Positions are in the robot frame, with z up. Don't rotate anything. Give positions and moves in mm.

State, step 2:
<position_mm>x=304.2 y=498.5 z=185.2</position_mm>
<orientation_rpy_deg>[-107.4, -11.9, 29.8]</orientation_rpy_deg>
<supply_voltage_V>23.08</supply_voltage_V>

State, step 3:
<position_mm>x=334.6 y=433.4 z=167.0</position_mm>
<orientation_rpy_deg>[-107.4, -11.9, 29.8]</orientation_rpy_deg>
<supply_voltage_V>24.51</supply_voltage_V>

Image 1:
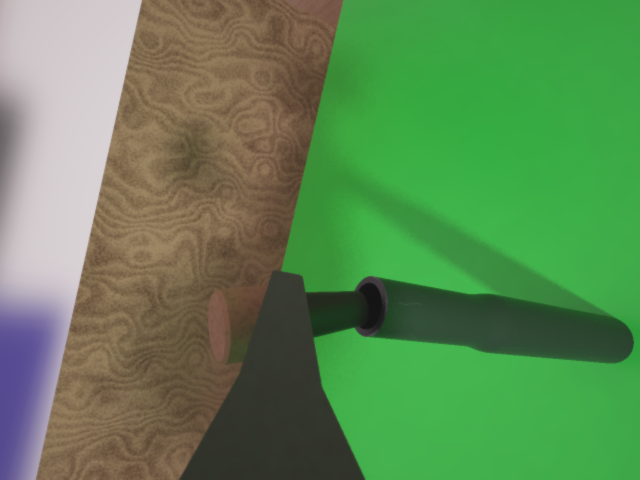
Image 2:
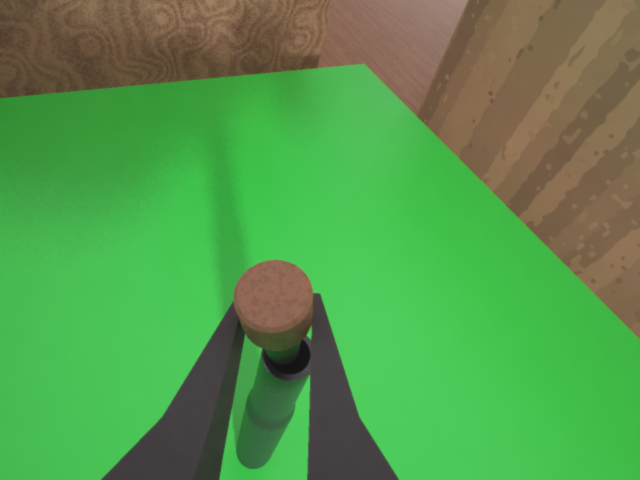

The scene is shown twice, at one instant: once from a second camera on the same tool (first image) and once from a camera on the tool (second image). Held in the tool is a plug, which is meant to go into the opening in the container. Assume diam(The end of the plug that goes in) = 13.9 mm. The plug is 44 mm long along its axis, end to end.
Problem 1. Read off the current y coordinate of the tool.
433.4 mm
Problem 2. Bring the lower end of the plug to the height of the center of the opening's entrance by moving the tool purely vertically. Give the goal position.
x=334.6 y=433.4 z=165.7
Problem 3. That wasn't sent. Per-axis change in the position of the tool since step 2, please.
x=30.4 y=-65.1 z=-18.2
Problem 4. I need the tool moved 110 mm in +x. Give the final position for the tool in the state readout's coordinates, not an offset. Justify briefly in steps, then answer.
Now at x=334.6 y=433.4 z=167.0
Move by x=110.0 y=0.0 z=0.0
x: 334.6 + 110.0 = 444.6
y: 433.4 + 0.0 = 433.4
z: 167.0 + 0.0 = 167.0
Answer: x=444.6 y=433.4 z=167.0
